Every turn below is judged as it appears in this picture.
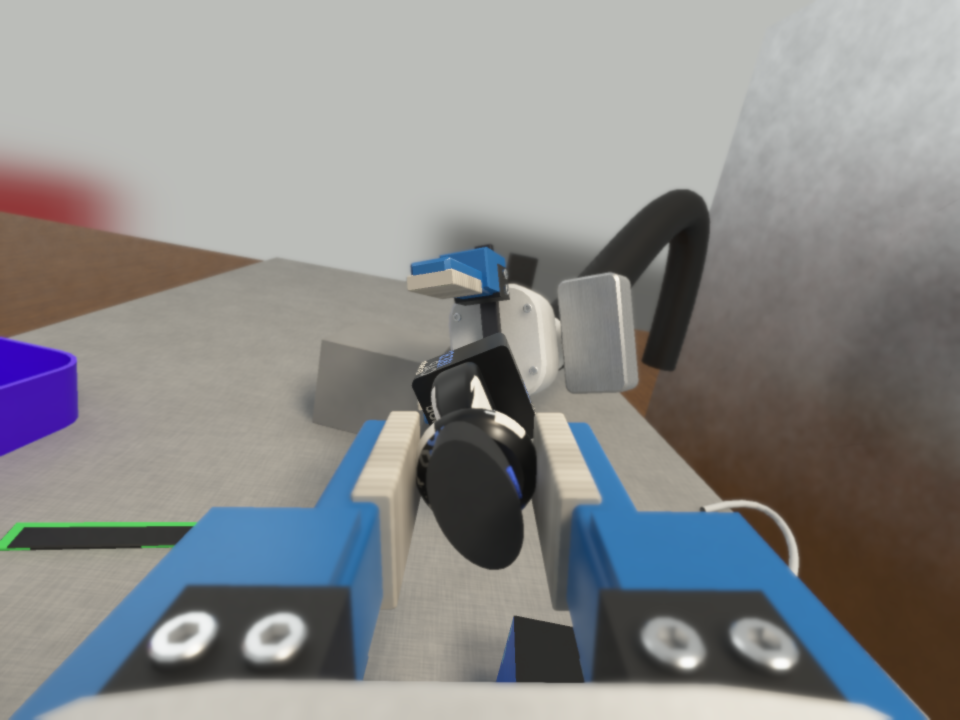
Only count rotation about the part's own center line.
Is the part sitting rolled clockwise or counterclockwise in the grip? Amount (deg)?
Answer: 23 degrees counterclockwise
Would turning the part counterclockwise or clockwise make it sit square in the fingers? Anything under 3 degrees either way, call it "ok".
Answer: Clockwise
